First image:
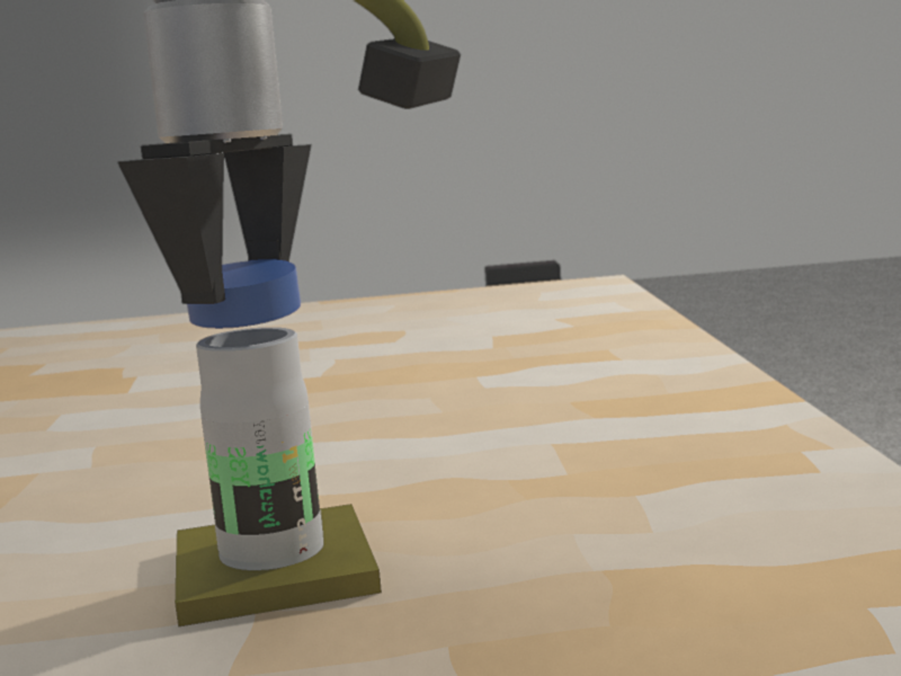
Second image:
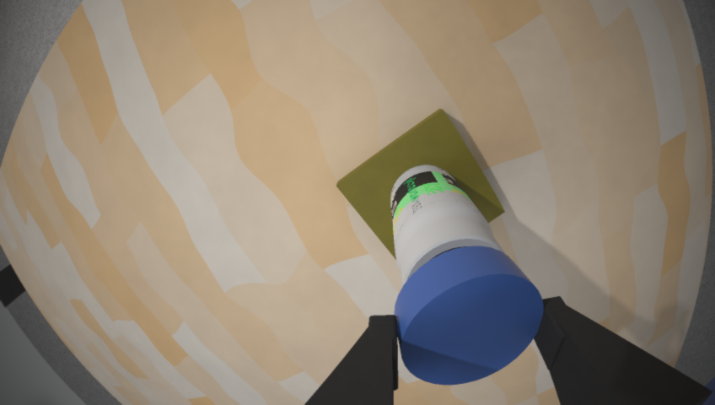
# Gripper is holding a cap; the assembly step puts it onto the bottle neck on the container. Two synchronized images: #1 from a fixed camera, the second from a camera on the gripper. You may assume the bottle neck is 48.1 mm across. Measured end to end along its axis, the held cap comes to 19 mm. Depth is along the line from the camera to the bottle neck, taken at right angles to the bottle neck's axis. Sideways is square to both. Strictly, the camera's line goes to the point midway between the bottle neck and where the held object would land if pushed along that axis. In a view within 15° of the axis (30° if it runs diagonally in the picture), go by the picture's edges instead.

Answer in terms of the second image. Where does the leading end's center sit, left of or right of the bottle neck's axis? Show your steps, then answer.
Leading end at [460, 305], bottle neck at [459, 286]
Gap along the axis ≈ 12.0 mm
Pushed straight on, it lands at [454, 287]
Its miss has a component of 4.2 px left
Scale that way ≈ 2.35 px/mm
Offset = 4.2 / 2.35 = 1.8 mm
Answer: left
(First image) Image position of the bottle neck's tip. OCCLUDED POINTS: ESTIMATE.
[246, 337]
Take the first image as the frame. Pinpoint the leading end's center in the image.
[245, 312]
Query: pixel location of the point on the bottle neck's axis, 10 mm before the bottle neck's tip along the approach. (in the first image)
[244, 317]
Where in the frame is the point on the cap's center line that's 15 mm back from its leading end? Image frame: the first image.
[240, 281]
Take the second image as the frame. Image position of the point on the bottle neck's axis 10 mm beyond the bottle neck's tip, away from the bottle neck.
[464, 301]
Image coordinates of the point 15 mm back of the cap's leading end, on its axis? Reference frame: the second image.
[473, 330]
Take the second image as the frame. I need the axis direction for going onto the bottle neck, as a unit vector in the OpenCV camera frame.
[0.07, -0.35, 0.93]
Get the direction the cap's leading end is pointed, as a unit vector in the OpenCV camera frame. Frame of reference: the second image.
[-0.02, -0.34, 0.94]
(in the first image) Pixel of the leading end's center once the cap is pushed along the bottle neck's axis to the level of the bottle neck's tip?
[248, 336]
